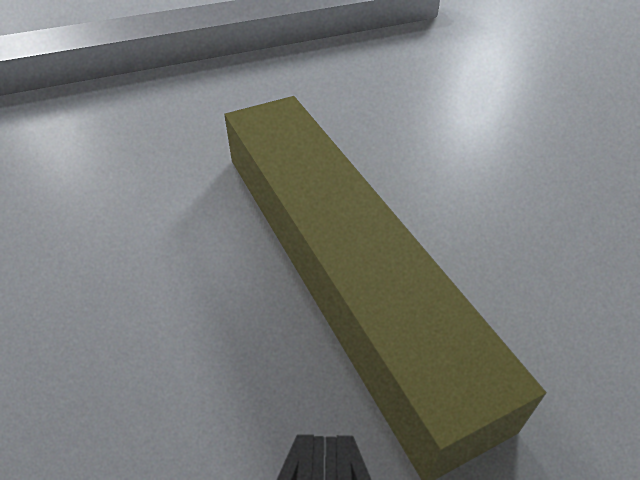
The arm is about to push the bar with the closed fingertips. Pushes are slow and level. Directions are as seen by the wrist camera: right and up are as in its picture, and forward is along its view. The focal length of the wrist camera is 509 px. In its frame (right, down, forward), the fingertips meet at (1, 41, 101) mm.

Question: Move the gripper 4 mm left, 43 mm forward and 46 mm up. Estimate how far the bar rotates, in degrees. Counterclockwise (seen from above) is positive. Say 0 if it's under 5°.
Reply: 0

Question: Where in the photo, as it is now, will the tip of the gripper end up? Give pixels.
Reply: (308, 222)

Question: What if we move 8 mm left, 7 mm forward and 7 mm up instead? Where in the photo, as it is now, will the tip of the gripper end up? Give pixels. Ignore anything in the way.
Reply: (287, 401)

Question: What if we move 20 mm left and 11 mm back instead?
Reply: (211, 473)
